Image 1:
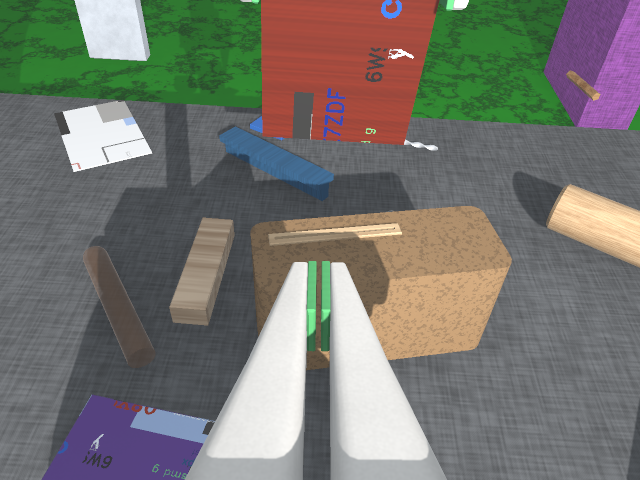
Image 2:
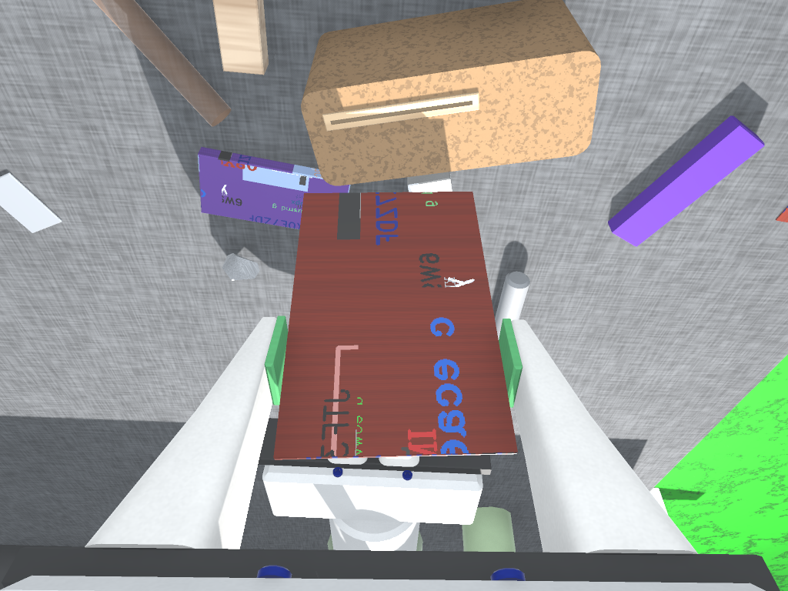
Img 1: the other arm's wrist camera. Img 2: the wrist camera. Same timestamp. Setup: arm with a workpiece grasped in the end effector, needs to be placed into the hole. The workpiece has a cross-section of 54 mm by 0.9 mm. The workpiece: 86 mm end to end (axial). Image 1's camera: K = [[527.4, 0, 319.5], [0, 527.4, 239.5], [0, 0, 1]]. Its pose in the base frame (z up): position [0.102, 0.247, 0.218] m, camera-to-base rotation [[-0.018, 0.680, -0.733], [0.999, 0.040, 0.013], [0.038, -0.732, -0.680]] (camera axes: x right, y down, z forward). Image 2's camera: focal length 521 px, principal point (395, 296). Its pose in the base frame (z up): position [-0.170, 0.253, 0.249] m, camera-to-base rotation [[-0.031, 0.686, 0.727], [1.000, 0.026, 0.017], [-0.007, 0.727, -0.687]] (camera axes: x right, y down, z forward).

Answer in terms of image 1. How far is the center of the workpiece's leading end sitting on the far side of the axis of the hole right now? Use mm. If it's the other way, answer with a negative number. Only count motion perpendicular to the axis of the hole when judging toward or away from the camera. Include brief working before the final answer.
Image 1: tip at (333, 140), hole at (335, 232)
Image 2: tip at (388, 192), hole at (400, 113)
Let g be the gap along the axis, d the offset away from image 1's camera, and s the offset to the right in image 1
s ≈ -3.6 mm
In image 1 it looks 35.1 mm out along the axis: 0.74 g + 0.67 d + 0.01 s = 35.1
In image 2 it looks 24.2 mm out along the axis: 0.46 g - 0.89 d + 0.08 s = 24.2
Solving: g = 49.3 mm, d = -2.0 mm
So: -2.0
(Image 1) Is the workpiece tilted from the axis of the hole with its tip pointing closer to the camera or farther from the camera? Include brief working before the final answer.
Tip at (333, 140)
50 mm back along its center line: (348, 12)
If it were straight, that would be at (342, 4)
The difference has a component of 6.1 px closer to the camera
At about 1.14 px/mm, that's 6.1 / 1.14 = 5.4 mm
Its rear end leans asin(5.4 / 50) = 6° that way, so its tip points farther from the camera
So: farther
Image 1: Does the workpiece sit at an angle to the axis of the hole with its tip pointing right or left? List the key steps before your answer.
Tip at (333, 140)
50 mm back along its center line: (348, 12)
If it were straight, that would be at (342, 4)
The difference has a component of 6.9 px right
At about 3.2 px/mm, that's 6.9 / 3.2 = 2.2 mm
Its rear end leans asin(2.2 / 50) = 3° that way, so its tip points left
So: left
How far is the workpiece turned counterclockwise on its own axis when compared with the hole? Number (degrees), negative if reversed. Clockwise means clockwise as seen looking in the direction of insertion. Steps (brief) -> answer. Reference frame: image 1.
Across its tip, its midline runs from (266, 136) to (400, 144)
Matched to the hole, that would run from (266, 143) to (398, 137)
So it's rolled about 9° clockwise
So: -9
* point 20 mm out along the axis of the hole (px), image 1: (338, 197)
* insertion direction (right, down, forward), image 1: [-0.04, 0.73, 0.68]
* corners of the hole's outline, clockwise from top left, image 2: (331, 120), (470, 100), (470, 105), (332, 124)
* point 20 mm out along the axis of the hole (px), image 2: (400, 140)
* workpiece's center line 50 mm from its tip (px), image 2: (392, 321)
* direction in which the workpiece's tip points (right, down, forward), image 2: [-0.03, -0.80, 0.60]
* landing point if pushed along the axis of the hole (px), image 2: (390, 117)
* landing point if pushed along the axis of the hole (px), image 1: (327, 235)
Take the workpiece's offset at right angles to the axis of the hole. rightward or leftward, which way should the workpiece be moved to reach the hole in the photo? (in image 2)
rightward
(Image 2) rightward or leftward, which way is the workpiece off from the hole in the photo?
leftward
